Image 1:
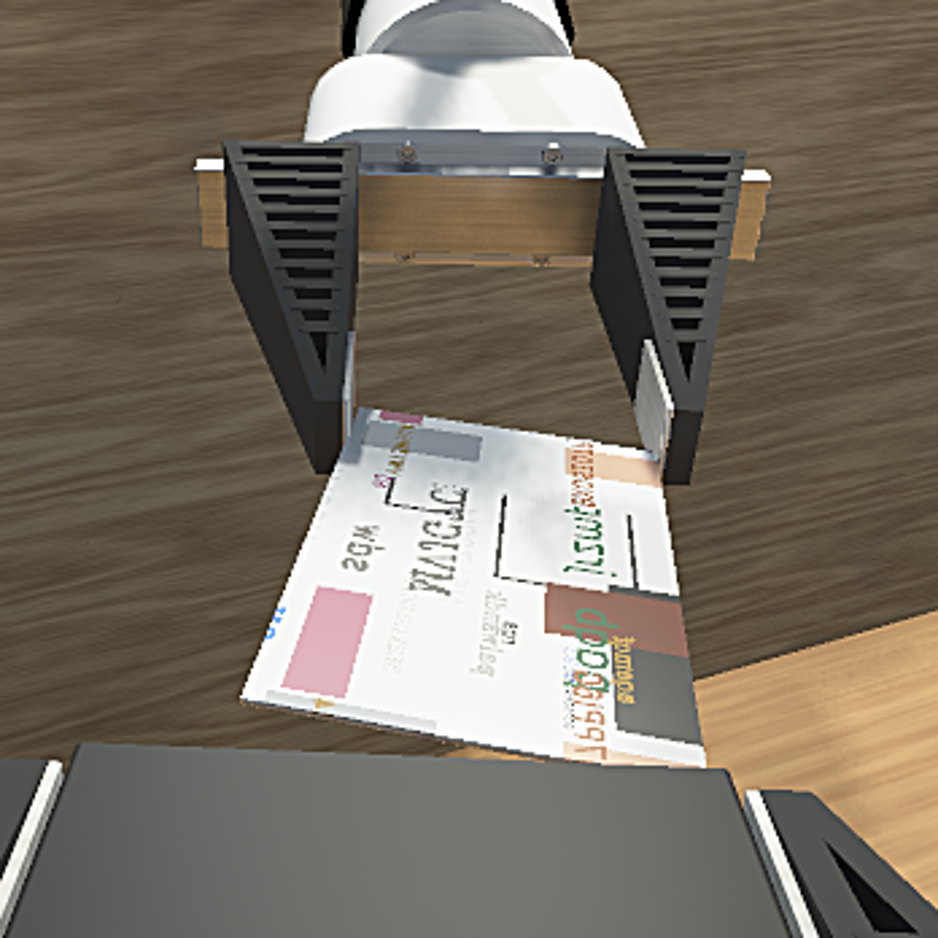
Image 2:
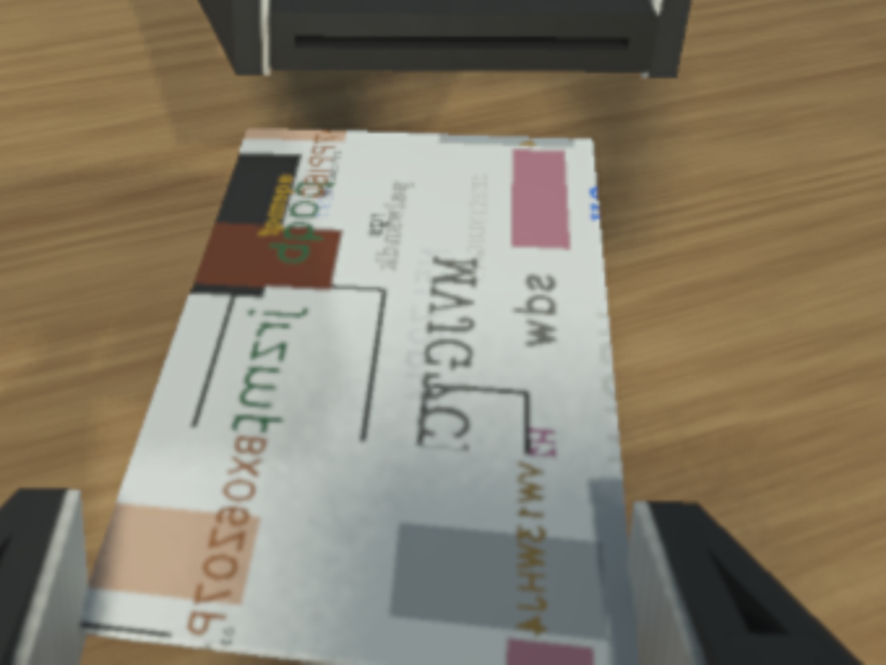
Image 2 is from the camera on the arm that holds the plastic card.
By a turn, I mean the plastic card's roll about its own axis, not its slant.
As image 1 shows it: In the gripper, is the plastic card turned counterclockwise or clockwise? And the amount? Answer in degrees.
4 degrees clockwise
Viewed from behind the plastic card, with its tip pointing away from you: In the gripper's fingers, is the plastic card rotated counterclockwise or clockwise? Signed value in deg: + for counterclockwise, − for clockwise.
4
